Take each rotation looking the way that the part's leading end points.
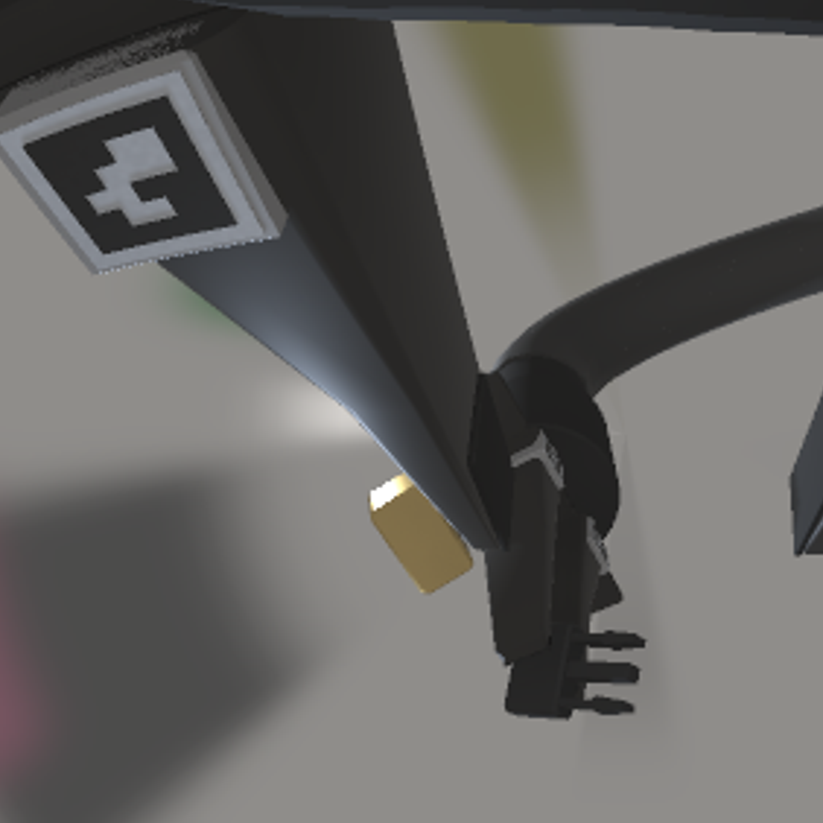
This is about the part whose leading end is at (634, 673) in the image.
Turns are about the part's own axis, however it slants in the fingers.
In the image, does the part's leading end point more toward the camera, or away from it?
toward
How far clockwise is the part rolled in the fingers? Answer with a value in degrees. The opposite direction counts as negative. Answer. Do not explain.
27
